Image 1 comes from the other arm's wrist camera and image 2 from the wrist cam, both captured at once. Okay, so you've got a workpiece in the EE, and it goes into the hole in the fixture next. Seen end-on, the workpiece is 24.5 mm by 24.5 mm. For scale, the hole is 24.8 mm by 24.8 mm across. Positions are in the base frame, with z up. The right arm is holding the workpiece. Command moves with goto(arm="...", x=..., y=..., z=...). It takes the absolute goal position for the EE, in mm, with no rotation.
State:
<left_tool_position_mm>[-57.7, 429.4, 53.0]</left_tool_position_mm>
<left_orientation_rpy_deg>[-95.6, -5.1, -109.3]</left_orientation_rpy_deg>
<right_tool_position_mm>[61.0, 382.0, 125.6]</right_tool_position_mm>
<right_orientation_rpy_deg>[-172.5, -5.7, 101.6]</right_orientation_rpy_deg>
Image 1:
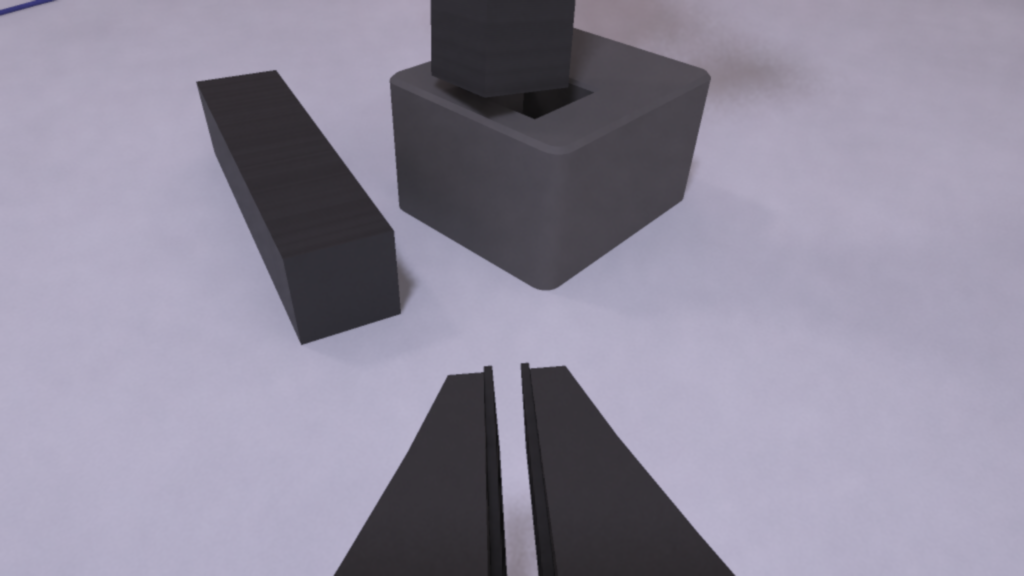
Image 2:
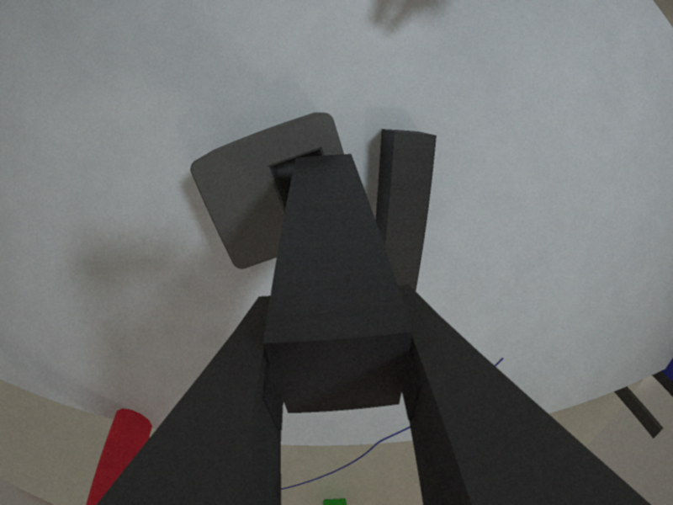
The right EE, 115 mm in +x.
goto(arm="right", x=176.0, y=382.0, z=125.6)
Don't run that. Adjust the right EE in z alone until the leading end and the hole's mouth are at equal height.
goto(arm="right", x=61.0, y=382.0, z=121.7)
